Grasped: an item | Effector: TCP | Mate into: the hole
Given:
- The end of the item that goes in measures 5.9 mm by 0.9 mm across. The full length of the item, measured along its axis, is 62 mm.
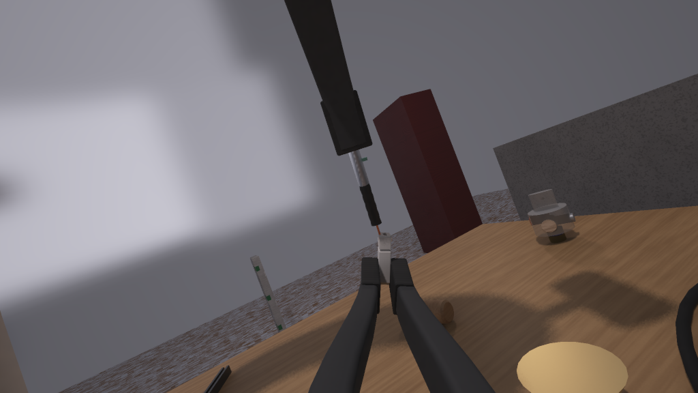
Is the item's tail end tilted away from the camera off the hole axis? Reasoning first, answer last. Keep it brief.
If it were straight, the item would be seen about 80° from end-on
It's seen about 70° from end-on
Its tail end leans 80 - 70 = 10° toward the camera, so its tip points away from the camera
Final answer: no
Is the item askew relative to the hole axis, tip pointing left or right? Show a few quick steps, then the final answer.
Tip at (379, 232)
30 mm back along its center line: (361, 175)
If it were straight, that would be at (381, 172)
The difference has a component of 19.1 px left
At about 2.08 px/mm, that's 19.1 / 2.08 = 9.2 mm
Its tail end leans asin(9.2 / 30) = 18° that way, so its tip points right
Final answer: right
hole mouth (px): (384, 234)
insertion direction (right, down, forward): [-0.02, 1.00, 0.07]
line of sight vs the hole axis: 79 degrees
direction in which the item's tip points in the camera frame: [0.31, 0.93, 0.20]
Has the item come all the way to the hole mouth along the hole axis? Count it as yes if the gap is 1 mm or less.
yes
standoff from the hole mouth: 0.6 mm
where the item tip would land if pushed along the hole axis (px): (379, 234)
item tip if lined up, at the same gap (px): (384, 233)
